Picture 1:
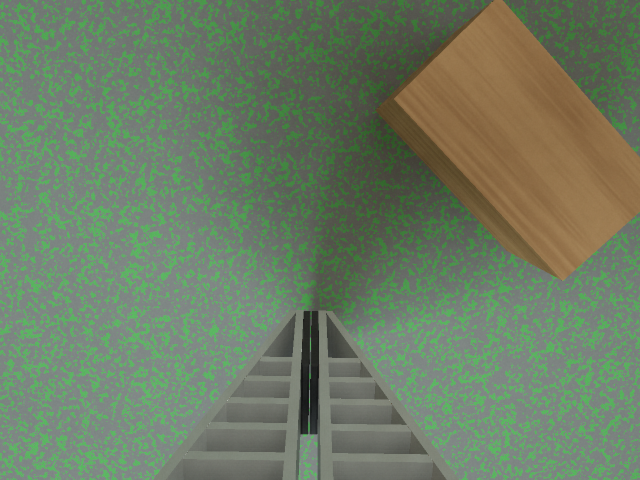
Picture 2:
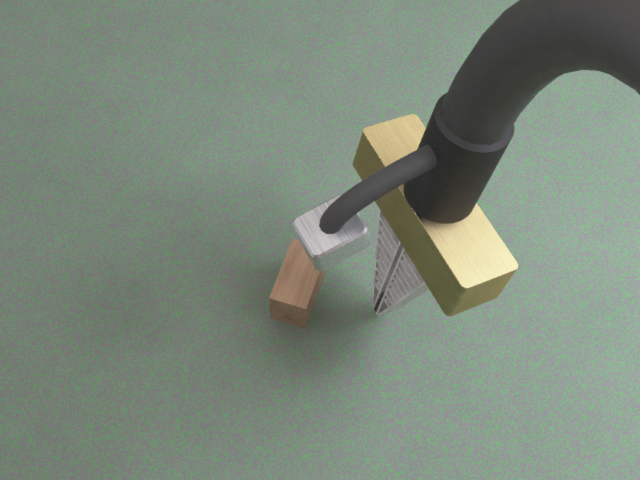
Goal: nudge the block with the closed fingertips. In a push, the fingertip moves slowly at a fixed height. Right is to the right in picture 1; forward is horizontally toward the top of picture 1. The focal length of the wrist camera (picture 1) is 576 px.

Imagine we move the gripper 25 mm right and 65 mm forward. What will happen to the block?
It slides, and turns clockwise by about 35° (seen from above).
